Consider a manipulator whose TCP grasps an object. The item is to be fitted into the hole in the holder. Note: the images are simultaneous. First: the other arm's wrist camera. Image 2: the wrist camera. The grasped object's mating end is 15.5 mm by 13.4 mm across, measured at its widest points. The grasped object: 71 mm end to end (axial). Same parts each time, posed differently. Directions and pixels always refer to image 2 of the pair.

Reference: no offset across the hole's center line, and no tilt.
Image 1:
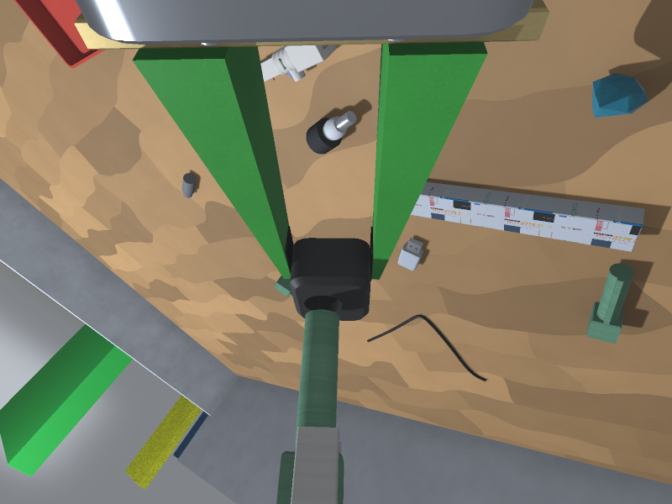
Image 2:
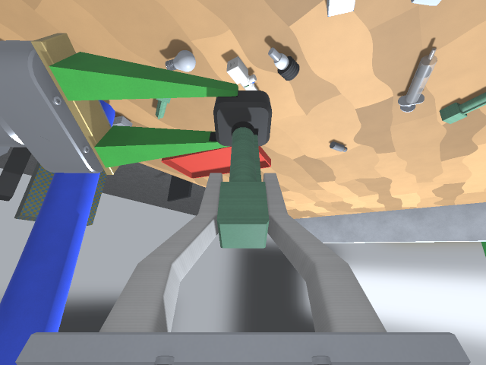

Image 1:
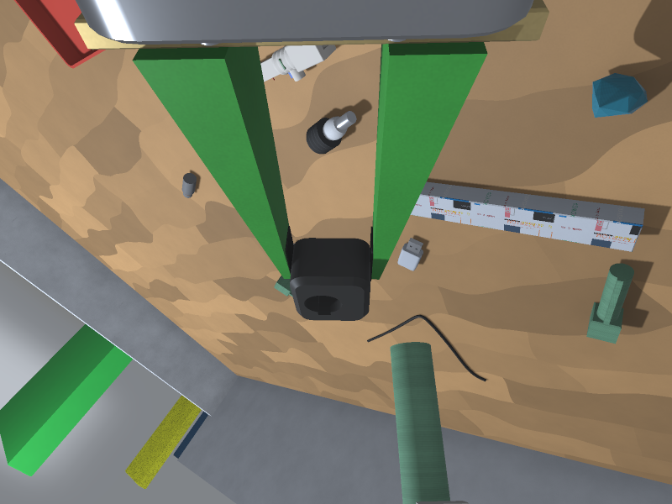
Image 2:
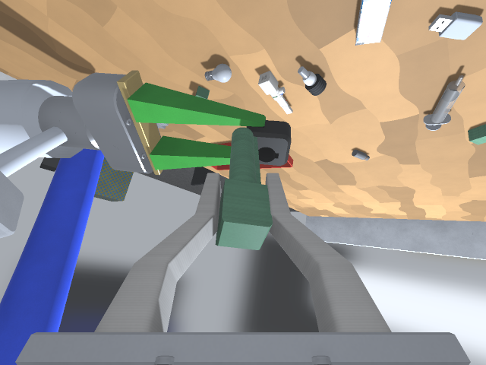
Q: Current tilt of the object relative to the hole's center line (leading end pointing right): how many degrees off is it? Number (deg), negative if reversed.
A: -7.5
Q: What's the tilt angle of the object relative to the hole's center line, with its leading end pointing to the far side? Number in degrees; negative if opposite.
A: 3.6
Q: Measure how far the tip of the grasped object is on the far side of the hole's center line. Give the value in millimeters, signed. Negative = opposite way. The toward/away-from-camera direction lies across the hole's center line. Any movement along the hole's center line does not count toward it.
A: -29.9
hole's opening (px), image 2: (266, 154)
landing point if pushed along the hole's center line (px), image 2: (247, 117)
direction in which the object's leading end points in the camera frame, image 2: [0.00, -0.69, 0.72]

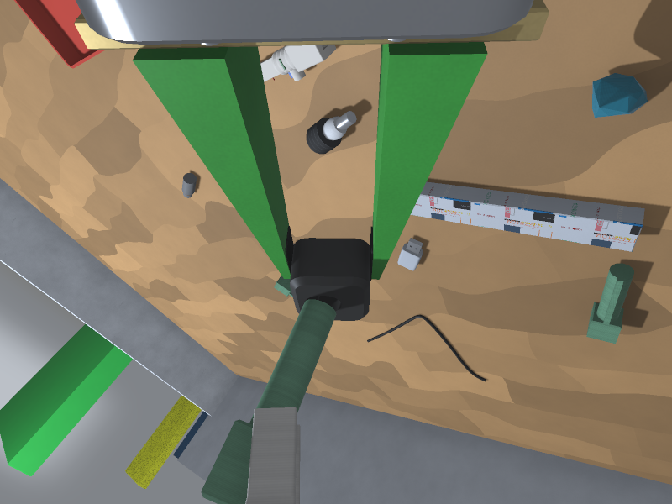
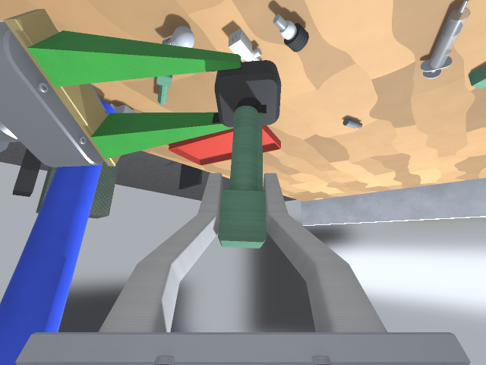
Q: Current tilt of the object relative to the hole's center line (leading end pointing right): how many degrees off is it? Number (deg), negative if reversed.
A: 3.2
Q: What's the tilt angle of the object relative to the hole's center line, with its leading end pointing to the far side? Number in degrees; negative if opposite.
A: -17.5
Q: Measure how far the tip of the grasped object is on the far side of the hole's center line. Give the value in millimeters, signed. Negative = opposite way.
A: 0.9
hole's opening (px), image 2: (249, 110)
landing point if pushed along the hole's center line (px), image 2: (246, 111)
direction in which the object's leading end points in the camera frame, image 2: [0.04, -0.91, 0.42]
